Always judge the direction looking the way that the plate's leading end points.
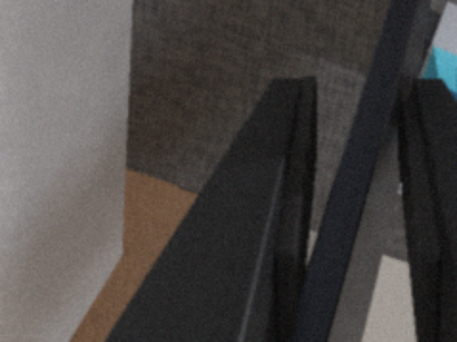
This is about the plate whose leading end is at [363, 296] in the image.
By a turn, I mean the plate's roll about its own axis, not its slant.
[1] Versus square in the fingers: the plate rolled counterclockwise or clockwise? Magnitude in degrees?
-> clockwise, 16°
